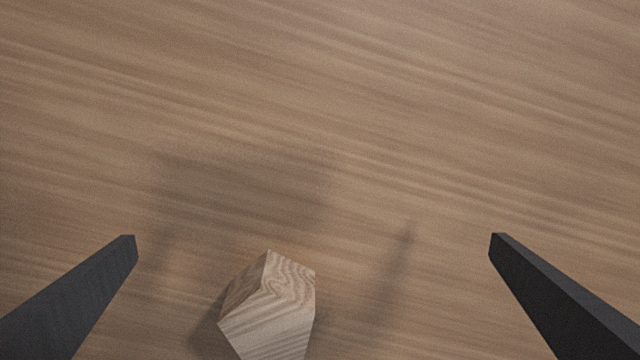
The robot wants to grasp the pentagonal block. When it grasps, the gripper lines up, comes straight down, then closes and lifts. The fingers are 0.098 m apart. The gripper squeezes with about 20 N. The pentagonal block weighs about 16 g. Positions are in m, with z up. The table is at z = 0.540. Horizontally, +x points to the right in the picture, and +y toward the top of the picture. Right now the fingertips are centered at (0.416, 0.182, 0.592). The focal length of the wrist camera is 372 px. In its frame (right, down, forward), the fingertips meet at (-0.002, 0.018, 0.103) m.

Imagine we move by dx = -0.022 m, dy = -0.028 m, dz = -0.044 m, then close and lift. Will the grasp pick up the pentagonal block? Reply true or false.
false

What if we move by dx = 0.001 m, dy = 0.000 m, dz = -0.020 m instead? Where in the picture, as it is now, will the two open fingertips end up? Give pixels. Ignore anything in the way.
(168, 214) and (467, 212)

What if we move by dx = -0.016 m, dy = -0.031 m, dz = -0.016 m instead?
(127, 300) and (409, 298)
